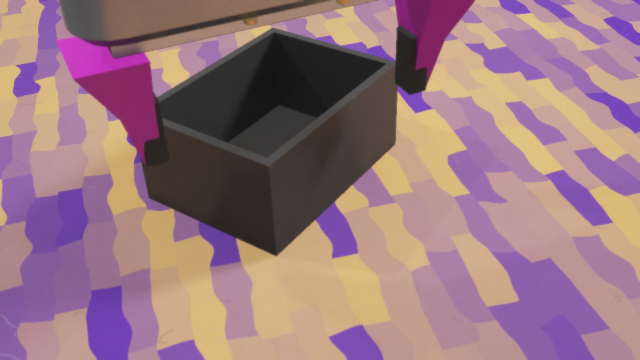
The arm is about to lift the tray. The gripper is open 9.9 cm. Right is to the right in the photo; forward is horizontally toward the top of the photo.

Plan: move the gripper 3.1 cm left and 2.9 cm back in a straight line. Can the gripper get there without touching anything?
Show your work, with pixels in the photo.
Path of the gripper's tip: (290, 119) to (199, 164)
Height above the table: 5.1 cm to 5.1 cm
Nothing is in the way.
Answer: Yes
